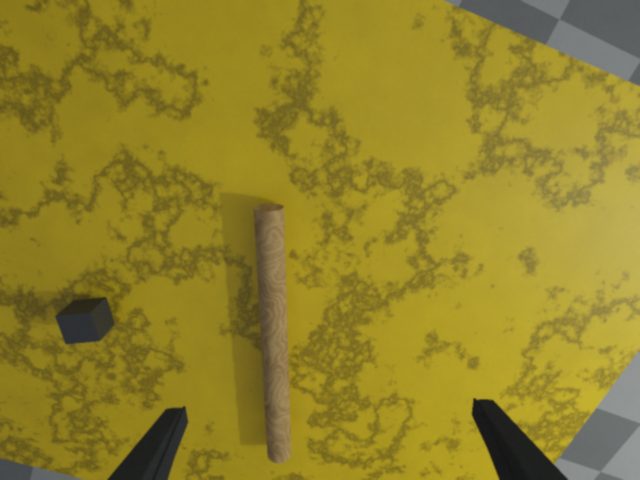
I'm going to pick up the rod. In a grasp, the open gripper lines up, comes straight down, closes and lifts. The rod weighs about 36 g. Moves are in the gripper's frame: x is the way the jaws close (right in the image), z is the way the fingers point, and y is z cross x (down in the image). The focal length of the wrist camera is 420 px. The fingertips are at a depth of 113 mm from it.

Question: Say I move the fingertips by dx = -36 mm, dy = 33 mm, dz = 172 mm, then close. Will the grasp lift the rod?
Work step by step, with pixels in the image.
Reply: Open fingertips: (215, 268) and (327, 265)
Their height above the table: 6 mm
Way in: clear.
The fingers overlap it by 13 mm from their tips.
Width at the pads: 19 mm
Once gripped, the pads press on it head-on.
Weight: about 36 g
Center of mass: (274, 344), 60 mm horizontally from the middle of where it's gripped
The pads can hold that.
Answer: Yes

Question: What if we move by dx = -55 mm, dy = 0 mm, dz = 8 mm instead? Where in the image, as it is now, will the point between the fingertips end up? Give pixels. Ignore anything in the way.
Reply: (138, 395)

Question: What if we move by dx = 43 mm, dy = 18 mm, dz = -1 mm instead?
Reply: (483, 457)

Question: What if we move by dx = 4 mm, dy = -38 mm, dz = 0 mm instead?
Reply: (342, 283)

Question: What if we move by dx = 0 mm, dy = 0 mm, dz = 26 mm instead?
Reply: (327, 352)

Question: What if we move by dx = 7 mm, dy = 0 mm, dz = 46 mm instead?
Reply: (344, 320)

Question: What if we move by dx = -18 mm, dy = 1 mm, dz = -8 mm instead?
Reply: (260, 436)

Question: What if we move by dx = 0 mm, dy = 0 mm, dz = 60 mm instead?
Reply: (325, 301)
